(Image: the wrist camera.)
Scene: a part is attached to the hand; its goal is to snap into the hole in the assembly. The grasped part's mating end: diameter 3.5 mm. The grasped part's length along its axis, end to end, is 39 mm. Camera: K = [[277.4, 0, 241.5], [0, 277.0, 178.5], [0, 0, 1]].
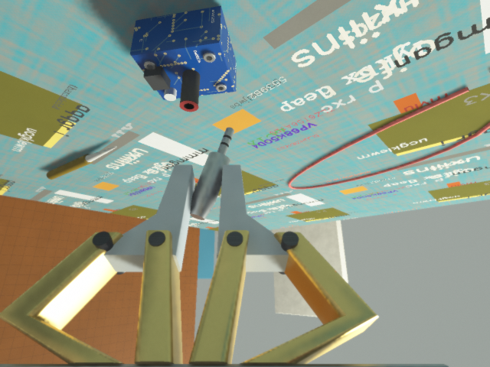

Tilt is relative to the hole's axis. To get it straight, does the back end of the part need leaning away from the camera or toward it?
Away from the camera
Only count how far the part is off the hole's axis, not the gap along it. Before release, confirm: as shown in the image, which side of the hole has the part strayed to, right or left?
Right
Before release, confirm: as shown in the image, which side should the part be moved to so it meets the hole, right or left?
Left
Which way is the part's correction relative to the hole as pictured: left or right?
Left
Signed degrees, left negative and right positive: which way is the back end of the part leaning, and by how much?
-17°
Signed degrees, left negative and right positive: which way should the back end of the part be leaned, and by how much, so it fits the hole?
+17°
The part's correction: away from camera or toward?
Toward the camera.
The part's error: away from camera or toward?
Away from the camera.
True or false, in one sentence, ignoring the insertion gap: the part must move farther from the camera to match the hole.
False, it must not move farther from the camera.
